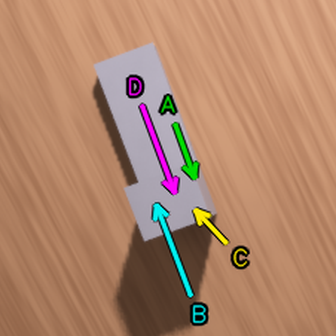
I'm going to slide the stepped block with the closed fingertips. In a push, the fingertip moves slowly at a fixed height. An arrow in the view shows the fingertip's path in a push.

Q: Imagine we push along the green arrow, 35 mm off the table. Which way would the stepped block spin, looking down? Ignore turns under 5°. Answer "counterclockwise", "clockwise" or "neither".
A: clockwise
